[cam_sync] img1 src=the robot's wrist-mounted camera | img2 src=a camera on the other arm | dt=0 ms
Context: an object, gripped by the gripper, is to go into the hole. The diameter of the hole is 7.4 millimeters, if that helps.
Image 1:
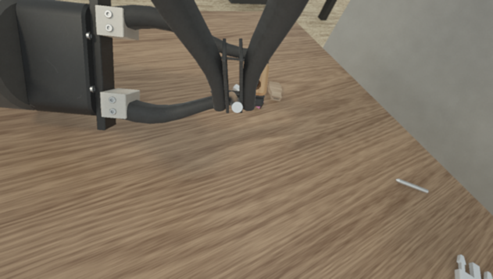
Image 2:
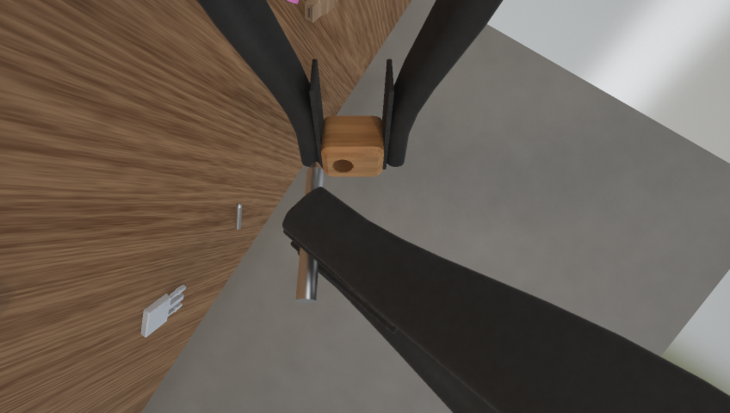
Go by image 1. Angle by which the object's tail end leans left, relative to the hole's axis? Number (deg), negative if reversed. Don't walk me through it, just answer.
-5
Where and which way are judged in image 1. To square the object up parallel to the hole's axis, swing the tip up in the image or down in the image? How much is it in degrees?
1° down
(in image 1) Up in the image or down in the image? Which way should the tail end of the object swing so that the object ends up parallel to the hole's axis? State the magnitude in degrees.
1° up
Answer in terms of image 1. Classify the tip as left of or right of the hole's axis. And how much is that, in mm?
17 mm left
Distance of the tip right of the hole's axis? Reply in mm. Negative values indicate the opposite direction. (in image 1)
-17
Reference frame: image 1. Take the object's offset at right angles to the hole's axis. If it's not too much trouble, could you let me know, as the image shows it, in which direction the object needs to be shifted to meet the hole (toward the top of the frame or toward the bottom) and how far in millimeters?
Toward the top of the frame, 6 mm
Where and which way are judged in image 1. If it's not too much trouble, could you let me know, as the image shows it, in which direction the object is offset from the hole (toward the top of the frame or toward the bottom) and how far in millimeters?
Toward the bottom of the frame, 6 mm
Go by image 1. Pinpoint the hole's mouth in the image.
[255, 84]
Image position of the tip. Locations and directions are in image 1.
[231, 95]
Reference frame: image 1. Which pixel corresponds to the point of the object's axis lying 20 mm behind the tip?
[233, 100]
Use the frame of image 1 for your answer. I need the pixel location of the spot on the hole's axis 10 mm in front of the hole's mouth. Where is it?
[256, 85]
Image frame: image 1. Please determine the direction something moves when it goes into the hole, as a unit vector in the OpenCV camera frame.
[-0.02, -0.28, 0.96]
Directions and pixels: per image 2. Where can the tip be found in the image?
[316, 162]
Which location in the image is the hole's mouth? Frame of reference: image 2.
[342, 166]
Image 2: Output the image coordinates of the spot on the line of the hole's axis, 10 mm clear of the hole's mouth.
[342, 189]
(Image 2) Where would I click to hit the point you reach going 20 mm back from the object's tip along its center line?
[311, 222]
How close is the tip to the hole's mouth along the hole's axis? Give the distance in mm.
11 mm
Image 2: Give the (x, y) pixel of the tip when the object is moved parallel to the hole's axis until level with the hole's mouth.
[318, 136]
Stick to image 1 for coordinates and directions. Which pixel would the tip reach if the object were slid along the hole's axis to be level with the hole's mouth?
[231, 93]
